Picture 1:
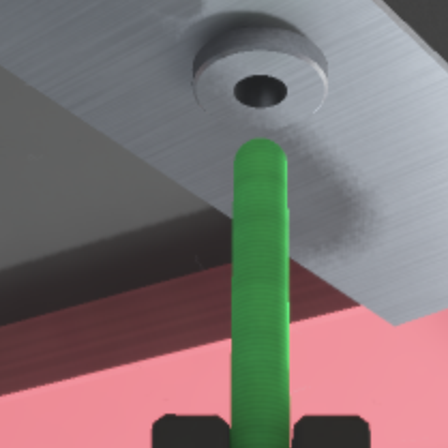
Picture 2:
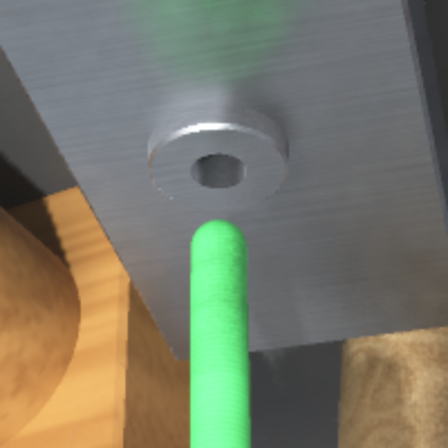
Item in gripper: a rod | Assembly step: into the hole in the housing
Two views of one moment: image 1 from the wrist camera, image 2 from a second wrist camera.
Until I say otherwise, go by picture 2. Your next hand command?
It's lined up and straight, so guide it straight in.
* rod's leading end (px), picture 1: (260, 143)
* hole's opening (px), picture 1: (260, 91)
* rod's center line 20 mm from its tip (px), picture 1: (260, 310)
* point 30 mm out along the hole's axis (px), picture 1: (261, 339)
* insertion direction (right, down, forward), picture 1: [-0.02, -0.85, 0.52]
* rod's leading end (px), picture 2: (218, 225)
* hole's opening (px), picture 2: (218, 171)
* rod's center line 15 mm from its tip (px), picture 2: (219, 353)
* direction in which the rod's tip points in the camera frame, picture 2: [-0.02, -0.85, 0.52]
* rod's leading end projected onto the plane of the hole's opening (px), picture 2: (218, 171)
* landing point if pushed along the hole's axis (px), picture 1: (260, 91)
